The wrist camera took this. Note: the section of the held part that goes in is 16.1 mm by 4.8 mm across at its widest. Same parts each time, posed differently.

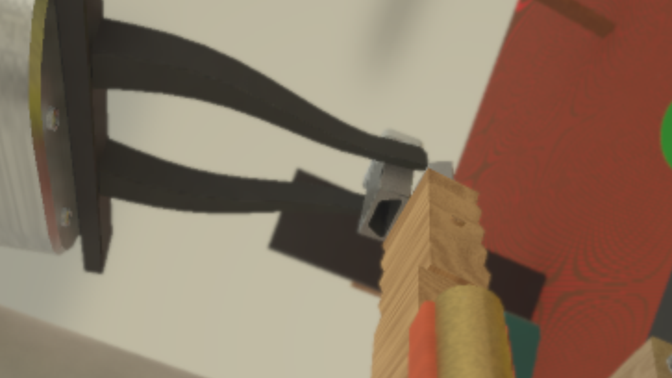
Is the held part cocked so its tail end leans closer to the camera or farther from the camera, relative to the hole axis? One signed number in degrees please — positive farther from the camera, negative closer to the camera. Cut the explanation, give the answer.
-15

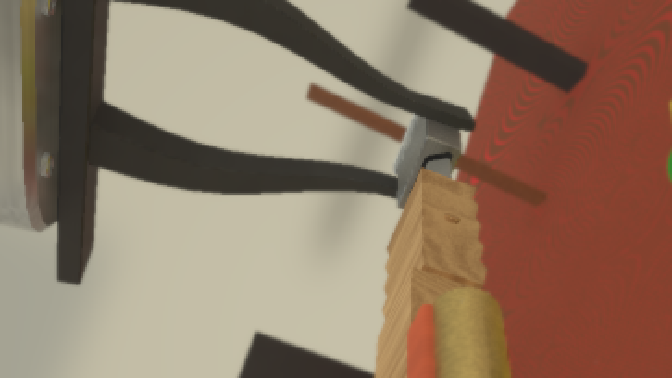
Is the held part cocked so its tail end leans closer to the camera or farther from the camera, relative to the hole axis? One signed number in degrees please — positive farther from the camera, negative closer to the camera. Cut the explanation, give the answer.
0

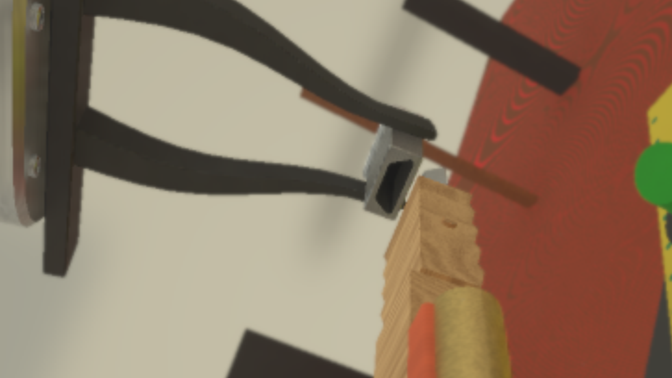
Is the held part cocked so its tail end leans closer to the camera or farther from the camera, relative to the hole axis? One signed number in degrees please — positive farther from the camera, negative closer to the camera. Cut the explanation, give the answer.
-2

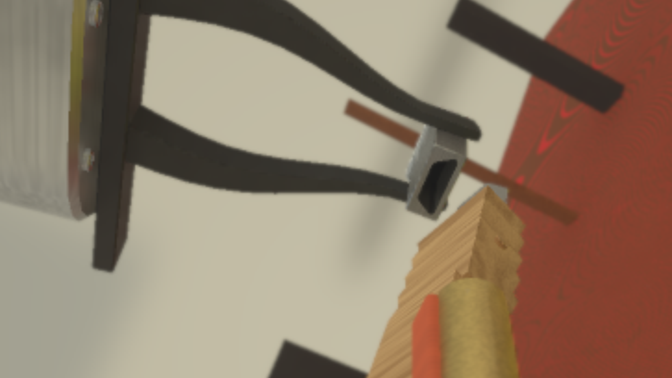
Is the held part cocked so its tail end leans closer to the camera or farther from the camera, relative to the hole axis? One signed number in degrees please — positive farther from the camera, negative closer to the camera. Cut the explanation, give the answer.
-2

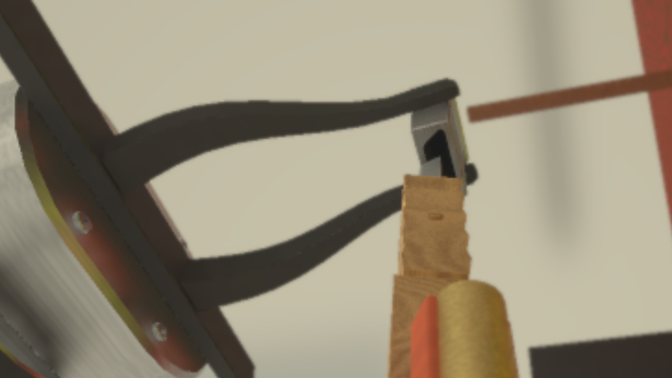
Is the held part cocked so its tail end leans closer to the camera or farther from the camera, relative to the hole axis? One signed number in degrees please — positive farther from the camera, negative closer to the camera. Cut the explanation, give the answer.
0
